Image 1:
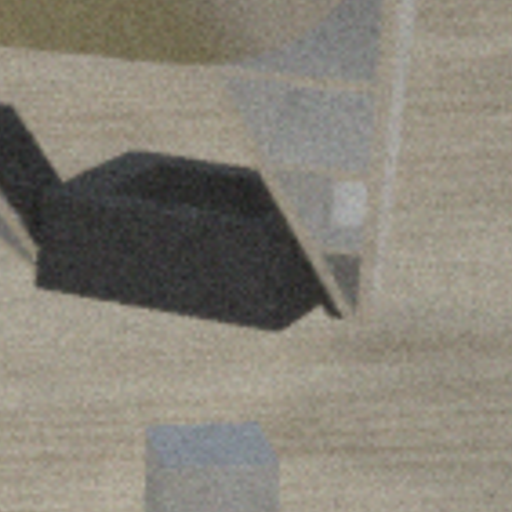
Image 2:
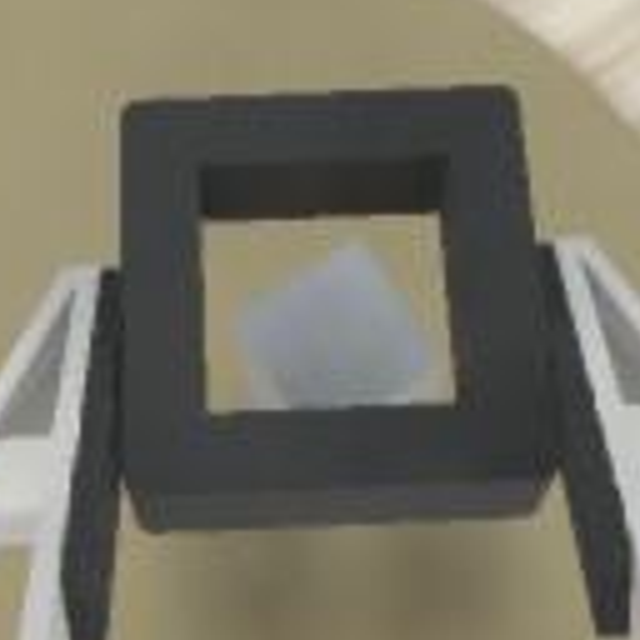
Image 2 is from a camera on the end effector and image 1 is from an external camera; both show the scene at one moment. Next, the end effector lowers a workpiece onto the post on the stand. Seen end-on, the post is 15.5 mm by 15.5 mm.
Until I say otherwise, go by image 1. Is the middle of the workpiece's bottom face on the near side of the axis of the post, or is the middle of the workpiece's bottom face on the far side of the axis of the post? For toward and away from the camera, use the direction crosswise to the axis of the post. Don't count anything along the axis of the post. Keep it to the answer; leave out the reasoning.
near side
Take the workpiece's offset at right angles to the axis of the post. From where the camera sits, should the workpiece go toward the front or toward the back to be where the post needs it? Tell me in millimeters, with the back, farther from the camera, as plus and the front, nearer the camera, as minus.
+4.1 mm
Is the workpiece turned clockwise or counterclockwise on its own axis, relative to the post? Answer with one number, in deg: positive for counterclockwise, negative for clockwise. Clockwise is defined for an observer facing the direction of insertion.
-30
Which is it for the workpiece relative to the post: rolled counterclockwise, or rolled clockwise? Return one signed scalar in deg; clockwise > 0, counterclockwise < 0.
30
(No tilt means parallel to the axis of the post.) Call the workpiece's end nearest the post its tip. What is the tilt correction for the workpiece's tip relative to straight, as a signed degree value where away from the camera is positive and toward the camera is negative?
+5°
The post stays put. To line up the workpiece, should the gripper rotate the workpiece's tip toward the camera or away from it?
Rotate the tip 5° away from the camera.
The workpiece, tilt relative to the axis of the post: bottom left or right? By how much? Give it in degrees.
left, 4°
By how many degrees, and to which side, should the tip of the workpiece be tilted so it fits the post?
4° to the right
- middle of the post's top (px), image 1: (211, 444)
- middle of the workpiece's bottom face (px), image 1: (198, 284)
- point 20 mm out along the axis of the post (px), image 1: (216, 304)
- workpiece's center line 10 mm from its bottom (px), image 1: (206, 210)
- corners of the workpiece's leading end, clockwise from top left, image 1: (29, 288), (123, 238), (361, 280), (280, 334)
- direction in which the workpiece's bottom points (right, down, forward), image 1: [-0.06, 0.95, 0.31]
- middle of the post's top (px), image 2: (337, 340)
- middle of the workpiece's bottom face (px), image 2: (327, 331)
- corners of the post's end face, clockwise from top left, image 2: (230, 319), (358, 237), (445, 362), (315, 448)
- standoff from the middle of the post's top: 24.3 mm
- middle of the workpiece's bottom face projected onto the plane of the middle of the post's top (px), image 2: (330, 387)
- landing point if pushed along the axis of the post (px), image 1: (193, 455)
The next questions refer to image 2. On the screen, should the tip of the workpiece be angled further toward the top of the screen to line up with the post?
Yes
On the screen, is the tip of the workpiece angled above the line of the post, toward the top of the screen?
No
